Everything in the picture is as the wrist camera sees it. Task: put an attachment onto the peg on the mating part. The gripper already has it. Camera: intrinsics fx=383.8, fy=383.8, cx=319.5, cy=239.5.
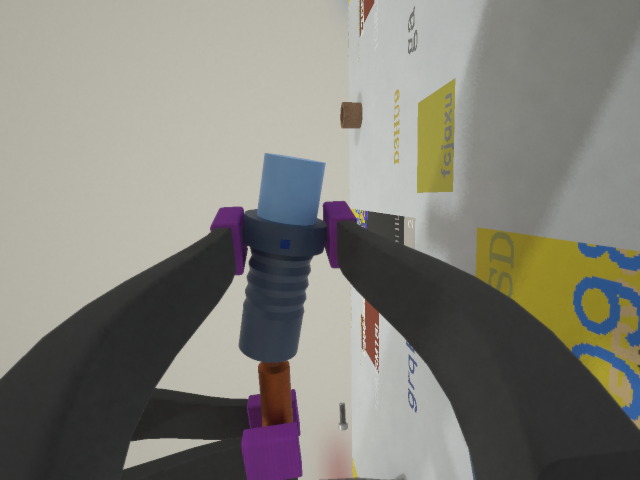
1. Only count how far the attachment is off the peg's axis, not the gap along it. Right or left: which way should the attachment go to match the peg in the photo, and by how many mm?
Right, 1.7 mm

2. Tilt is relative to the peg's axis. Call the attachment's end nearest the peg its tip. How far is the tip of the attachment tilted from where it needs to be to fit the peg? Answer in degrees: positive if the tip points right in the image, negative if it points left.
-11.1°
